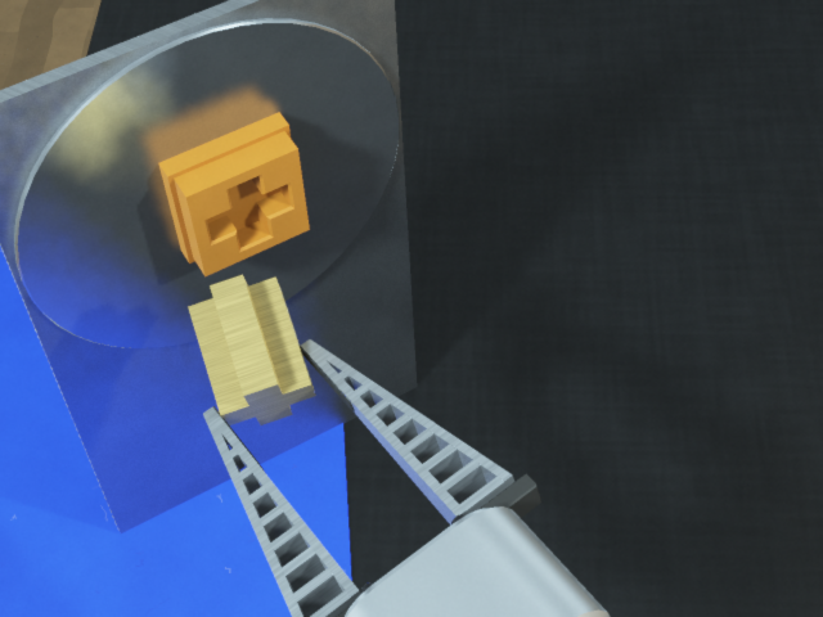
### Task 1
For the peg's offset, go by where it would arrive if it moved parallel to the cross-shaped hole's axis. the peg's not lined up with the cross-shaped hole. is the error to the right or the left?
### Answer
to the left
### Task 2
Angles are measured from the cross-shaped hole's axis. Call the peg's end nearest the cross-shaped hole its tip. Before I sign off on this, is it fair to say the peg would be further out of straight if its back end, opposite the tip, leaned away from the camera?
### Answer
Yes
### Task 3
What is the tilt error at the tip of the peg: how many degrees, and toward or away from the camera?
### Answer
10.8° toward the camera
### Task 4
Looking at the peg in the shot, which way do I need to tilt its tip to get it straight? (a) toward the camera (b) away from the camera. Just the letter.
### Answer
b
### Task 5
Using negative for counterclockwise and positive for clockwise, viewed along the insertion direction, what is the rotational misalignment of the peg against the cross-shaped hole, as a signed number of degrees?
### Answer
-8.5°
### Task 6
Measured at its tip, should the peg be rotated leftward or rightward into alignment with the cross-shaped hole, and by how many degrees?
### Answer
Leftward, 14.2°
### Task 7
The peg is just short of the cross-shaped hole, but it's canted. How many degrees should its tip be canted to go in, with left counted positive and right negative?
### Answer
+14.2°
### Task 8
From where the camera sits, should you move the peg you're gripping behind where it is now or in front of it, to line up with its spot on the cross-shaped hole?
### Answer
In front
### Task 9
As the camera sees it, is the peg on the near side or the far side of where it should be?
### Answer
the far side
